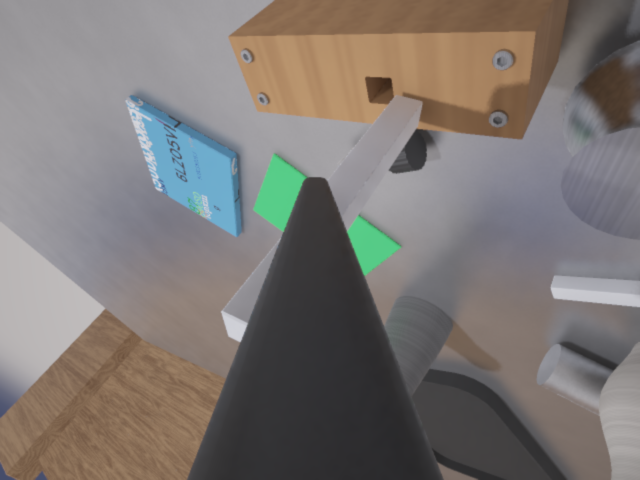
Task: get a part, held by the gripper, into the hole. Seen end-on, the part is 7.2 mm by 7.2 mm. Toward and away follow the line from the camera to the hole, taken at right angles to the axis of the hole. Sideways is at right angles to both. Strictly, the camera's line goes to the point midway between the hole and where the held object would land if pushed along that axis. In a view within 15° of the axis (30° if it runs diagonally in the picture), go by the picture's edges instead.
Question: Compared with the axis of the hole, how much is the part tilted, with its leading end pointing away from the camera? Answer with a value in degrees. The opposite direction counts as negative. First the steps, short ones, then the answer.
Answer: If it were straight, the part would be seen about 40° from end-on
It's seen about 32° from end-on
Its back end leans 40 - 32 = 8° towards the camera, so its leading end points away from the camera
=> 8
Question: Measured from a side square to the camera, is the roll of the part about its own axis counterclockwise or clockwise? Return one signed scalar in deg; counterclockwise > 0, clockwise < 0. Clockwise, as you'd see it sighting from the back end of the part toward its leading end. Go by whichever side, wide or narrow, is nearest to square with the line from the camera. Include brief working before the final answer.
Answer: Across its leading end, its midline runs from [394, 107] to [420, 114]
Square to the camera, that would run from [396, 102] to [418, 118]
So it's rolled about 24° counterclockwise
=> 24
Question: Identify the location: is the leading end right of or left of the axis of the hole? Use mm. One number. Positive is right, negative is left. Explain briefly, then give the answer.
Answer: Leading end at [407, 110], hole at [379, 90]
Gap along the axis ≈ 2.2 mm
Pushed straight in, it lands at [410, 105]
Its miss has a component of 33.5 px right
Scale that way ≈ 3.84 px/mm
Offset = 33.5 / 3.84 = 8.7 mm
=> 8.7
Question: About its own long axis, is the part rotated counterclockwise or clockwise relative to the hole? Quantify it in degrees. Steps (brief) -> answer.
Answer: Across its leading end, its midline runs from [394, 107] to [420, 114]
Matched to the hole, that would run from [393, 110] to [420, 111]
So it's rolled about 13° clockwise
=> Clockwise, 13 degrees
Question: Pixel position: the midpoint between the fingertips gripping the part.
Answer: [315, 218]
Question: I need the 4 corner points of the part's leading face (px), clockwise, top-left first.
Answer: [396, 94], [423, 100], [418, 126], [392, 119]
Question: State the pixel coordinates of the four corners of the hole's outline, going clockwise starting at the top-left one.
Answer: [364, 76], [391, 77], [395, 105], [369, 103]
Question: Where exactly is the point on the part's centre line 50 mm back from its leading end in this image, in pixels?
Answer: [315, 234]
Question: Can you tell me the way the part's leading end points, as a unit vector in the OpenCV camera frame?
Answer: [0.47, -0.65, 0.59]
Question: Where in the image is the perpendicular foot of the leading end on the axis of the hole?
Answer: [376, 95]
